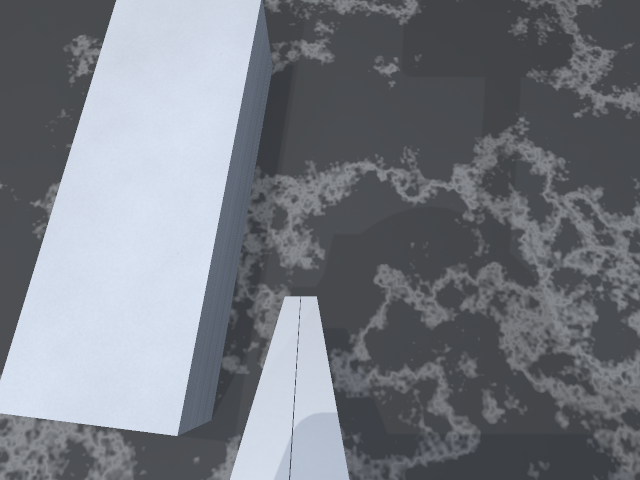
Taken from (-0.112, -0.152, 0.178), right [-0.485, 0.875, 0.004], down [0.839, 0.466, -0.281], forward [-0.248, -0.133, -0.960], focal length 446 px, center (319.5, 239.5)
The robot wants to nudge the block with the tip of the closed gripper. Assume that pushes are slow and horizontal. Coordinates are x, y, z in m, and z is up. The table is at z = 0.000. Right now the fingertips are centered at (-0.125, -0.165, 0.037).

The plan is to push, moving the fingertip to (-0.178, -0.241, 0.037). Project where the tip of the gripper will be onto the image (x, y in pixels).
(193, 84)

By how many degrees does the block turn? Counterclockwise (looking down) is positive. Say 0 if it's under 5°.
10

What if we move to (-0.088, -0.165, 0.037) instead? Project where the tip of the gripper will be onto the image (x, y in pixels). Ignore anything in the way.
(239, 419)

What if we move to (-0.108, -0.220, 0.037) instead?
(127, 273)

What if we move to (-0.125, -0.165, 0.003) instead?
(304, 321)

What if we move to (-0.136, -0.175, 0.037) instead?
(291, 267)

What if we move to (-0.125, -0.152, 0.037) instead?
(337, 330)

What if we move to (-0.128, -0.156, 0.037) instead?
(330, 317)

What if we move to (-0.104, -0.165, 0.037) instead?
(267, 370)
